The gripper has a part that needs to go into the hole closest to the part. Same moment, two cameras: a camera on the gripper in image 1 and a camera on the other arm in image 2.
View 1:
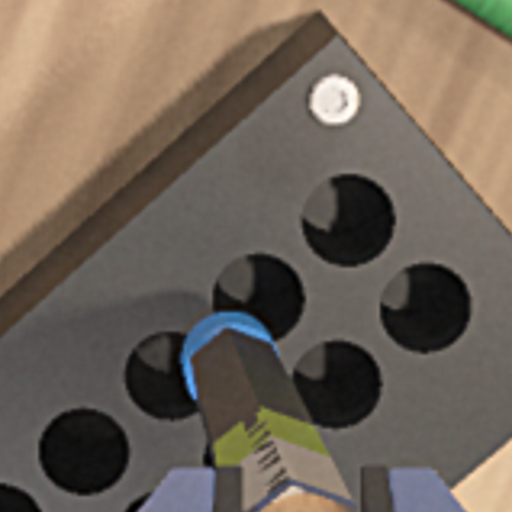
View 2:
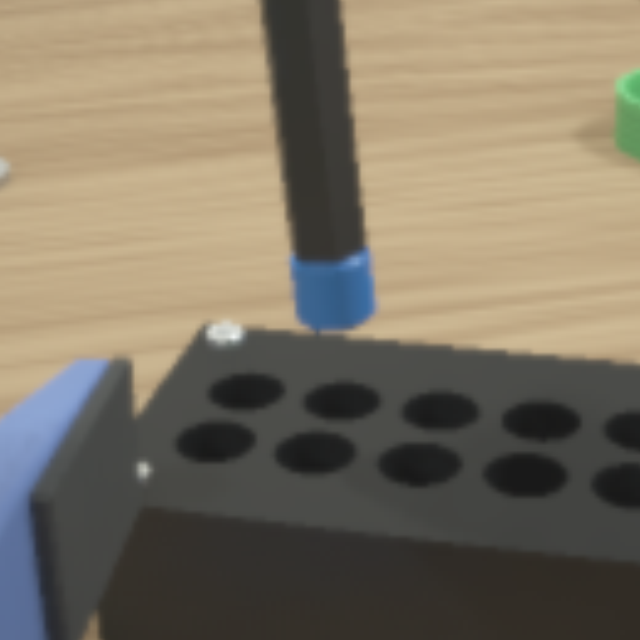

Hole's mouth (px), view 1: (258, 299)
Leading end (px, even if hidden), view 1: (228, 356)
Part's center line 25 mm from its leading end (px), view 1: (244, 400)
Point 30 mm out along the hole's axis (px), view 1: (265, 356)
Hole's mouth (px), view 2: (315, 452)
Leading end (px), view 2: (337, 318)
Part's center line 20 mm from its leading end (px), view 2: (320, 179)
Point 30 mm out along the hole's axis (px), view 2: (307, 260)
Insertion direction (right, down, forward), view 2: [-0.01, 0.88, 0.47]
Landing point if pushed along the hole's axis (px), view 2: (342, 461)
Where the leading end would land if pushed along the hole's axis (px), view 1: (225, 313)

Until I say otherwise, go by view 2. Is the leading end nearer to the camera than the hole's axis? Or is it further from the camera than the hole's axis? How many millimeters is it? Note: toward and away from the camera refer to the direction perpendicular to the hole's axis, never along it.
2.6 mm nearer

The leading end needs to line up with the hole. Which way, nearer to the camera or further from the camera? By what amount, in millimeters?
2.6 mm further

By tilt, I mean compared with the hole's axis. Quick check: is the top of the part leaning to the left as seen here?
Yes.

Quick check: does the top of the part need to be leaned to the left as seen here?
No.
